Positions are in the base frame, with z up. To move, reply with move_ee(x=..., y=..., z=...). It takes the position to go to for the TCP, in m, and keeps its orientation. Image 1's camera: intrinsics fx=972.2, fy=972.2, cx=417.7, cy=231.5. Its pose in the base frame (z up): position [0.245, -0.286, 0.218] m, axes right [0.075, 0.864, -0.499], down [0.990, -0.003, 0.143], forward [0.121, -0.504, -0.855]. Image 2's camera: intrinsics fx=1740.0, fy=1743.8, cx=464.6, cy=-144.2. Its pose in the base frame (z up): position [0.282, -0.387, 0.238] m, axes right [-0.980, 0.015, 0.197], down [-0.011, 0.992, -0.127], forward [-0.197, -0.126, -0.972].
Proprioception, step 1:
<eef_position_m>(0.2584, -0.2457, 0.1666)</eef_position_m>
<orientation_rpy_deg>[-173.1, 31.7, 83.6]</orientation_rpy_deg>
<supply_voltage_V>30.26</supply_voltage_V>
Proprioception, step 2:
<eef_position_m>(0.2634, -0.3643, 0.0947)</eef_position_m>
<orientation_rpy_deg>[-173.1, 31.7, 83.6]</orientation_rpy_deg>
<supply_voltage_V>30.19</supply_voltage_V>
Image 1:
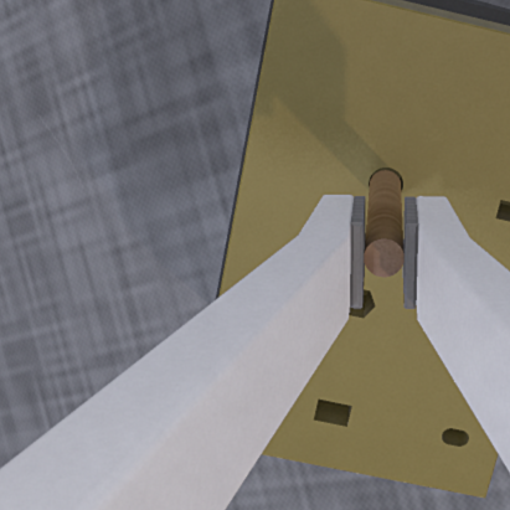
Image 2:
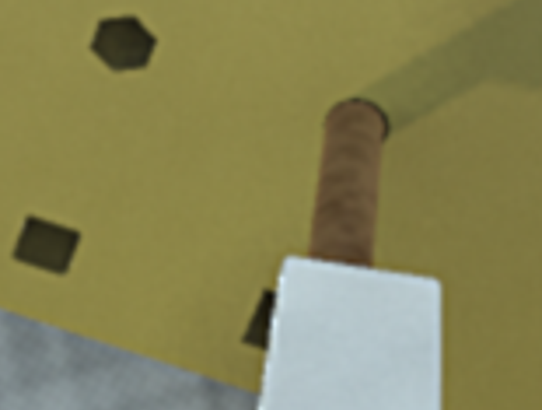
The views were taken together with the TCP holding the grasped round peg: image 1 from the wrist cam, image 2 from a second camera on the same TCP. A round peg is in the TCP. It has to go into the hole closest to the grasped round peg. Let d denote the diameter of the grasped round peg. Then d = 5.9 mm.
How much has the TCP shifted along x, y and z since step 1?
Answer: (0.0050, -0.1186, -0.0719)
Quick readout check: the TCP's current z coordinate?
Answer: 0.0947 m
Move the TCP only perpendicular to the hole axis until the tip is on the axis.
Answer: move_ee(x=0.2632, y=-0.3641, z=0.0946)
